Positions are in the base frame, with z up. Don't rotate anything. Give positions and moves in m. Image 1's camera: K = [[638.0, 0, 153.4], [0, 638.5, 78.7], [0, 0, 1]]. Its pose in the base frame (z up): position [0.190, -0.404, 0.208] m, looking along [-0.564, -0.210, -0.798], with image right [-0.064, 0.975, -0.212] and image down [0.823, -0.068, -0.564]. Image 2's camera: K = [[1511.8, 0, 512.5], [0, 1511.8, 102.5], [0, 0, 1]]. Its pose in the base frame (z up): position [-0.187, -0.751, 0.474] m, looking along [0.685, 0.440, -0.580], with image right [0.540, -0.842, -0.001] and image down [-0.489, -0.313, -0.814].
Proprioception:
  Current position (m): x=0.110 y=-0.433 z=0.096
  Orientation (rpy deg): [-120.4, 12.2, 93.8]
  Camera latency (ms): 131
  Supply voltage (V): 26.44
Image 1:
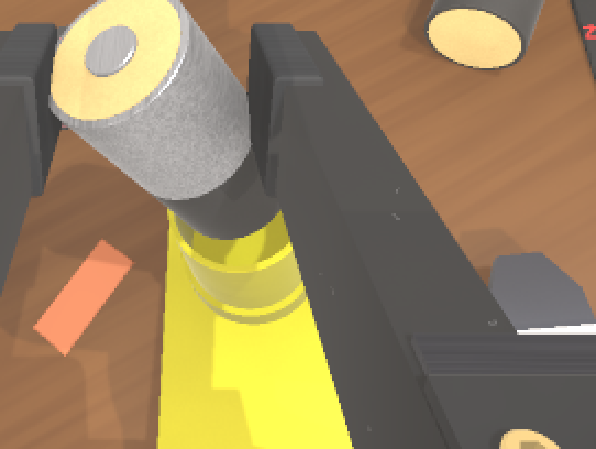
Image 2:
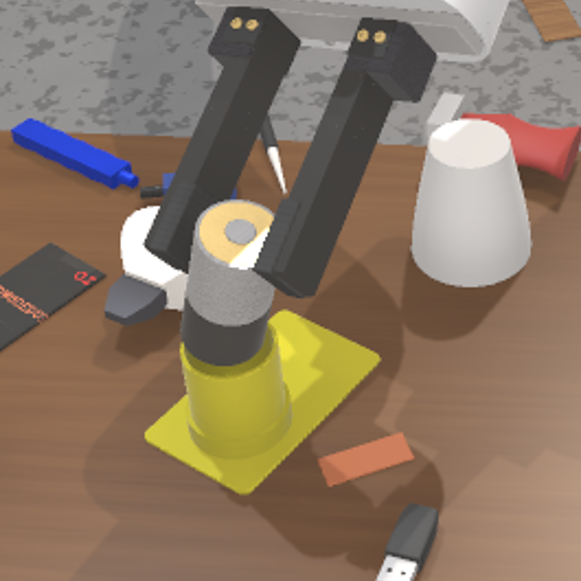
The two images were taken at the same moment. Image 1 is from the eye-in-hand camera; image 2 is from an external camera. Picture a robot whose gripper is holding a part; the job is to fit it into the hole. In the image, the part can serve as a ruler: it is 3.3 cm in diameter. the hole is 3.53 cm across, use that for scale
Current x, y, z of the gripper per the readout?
x=0.110 y=-0.433 z=0.096
